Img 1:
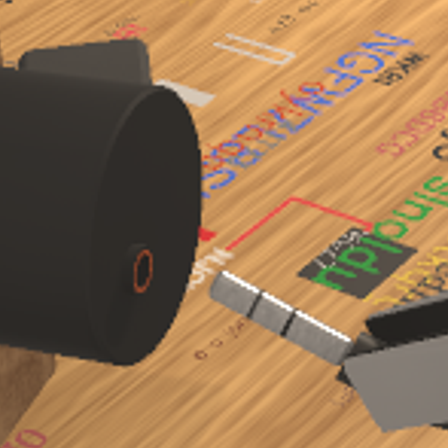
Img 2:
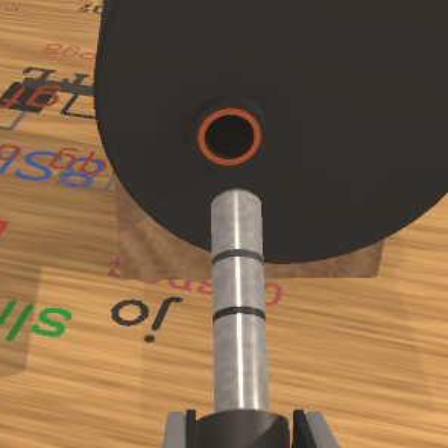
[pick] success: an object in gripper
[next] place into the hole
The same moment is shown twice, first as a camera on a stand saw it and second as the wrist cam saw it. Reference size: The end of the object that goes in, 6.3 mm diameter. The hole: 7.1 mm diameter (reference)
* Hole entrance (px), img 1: (142, 271)
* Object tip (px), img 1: (213, 281)
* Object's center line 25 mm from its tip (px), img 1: (325, 342)
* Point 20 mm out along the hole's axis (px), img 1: (236, 285)
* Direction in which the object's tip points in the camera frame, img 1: [-0.88, -0.47, 0.07]
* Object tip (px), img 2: (235, 198)
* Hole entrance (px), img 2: (229, 137)
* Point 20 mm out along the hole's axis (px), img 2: (238, 221)
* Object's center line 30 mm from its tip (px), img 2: (241, 424)
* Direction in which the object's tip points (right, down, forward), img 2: [0.00, -0.94, 0.35]
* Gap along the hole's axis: 15 mm
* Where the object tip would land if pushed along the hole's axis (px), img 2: (229, 136)
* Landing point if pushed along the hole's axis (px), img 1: (142, 270)
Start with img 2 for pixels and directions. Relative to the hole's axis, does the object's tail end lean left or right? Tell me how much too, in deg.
Left, 4 degrees
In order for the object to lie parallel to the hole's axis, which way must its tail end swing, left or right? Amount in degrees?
Right, 4 degrees
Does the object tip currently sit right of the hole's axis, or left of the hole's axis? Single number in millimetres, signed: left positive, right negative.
0
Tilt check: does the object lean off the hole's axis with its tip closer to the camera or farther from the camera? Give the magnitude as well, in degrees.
Closer, 24 degrees
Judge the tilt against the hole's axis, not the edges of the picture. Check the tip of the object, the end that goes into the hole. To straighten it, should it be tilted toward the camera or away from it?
Away from it
